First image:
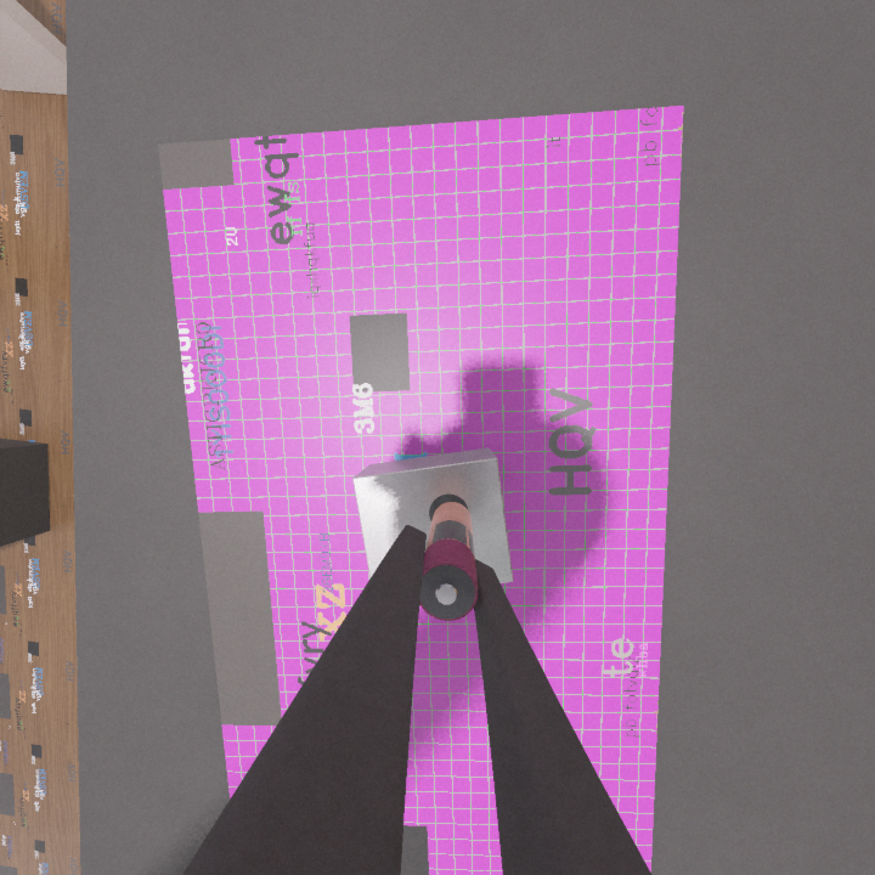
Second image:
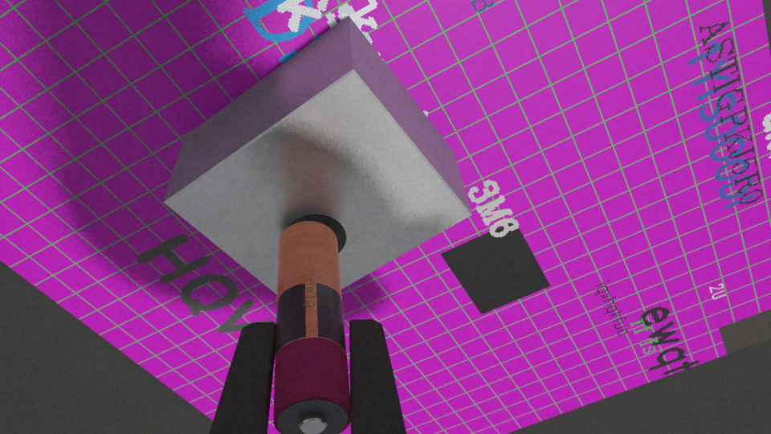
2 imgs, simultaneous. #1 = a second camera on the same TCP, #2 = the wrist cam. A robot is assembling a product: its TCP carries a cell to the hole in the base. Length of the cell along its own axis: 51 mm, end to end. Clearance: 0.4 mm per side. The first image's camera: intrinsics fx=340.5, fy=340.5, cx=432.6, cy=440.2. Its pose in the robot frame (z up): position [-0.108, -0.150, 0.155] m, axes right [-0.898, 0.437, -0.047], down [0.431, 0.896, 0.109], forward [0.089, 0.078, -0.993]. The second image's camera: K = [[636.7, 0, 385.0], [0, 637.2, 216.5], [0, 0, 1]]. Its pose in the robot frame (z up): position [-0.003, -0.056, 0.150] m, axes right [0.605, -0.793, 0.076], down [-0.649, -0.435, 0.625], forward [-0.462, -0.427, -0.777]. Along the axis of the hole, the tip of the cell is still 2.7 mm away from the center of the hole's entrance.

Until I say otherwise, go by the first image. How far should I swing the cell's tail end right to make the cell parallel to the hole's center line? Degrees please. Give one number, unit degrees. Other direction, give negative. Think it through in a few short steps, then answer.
Tip at [452, 520]
50 mm back along its center line: [446, 592]
If it were straight, that would be at [453, 595]
The difference has a component of 7.2 px left
At about 4.41 px/mm, that's 7.2 / 4.41 = 1.6 mm
Its tail end leans asin(1.6 / 50) = 2° that way, so its tip points right
So: 2
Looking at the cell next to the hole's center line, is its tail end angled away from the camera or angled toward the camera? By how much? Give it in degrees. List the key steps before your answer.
Tip at [452, 520]
50 mm back along its center line: [446, 592]
If it were straight, that would be at [453, 595]
The difference has a component of 2.9 px toward the camera
At about 4.16 px/mm, that's 2.9 / 4.16 = 0.7 mm
Its tail end leans asin(0.7 / 50) = 1° that way, so its tip points away from the camera
So: toward, 1 degree
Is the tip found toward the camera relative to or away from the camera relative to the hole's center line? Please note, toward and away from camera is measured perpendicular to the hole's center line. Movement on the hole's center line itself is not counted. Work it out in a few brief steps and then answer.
The first image: tip at [452, 520], hole at [448, 513]
The second image: tip at [308, 242], hole at [315, 238]
Let g be the gap along the axis, d the offset away from the first image's camera, and s the offset to the right in the first image
s ≈ 1.2 mm
In the first image it looks 2.4 mm out along the axis: 0.31 g + 0.95 d - 0.01 s = 2.4
In the second image it looks 1.2 mm out along the axis: 0.65 g - 0.64 d + 0.4 s = 1.2
Solving: g = 2.7 mm, d = 1.6 mm
So: away
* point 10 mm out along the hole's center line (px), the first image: [448, 522]
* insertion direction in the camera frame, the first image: [0.05, -0.11, 0.99]
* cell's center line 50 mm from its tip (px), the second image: [312, 421]
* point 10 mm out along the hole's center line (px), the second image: [315, 265]
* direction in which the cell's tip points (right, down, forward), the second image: [-0.11, -0.62, 0.78]
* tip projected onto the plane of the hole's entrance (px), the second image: [308, 235]
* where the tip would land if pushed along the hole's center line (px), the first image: [451, 517]
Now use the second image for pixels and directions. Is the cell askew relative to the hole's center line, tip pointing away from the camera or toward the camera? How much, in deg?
0 degrees
